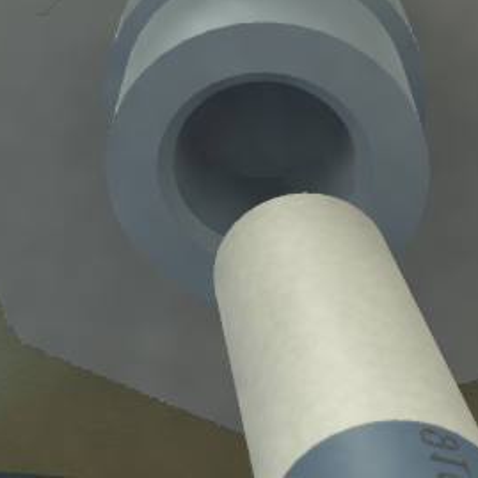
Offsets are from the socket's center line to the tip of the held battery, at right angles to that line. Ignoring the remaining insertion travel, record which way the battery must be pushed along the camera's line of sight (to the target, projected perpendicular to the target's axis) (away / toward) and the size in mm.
Toward, 2.3 mm
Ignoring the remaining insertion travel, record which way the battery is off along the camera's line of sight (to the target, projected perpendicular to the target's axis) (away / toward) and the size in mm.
Away, 2.3 mm
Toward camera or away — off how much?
2.3 mm away from the camera.
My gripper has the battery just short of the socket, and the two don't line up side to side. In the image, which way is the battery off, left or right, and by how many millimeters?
Right, 2.7 mm
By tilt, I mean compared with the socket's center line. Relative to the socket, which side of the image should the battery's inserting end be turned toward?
Right
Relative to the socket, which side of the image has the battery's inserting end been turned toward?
Left
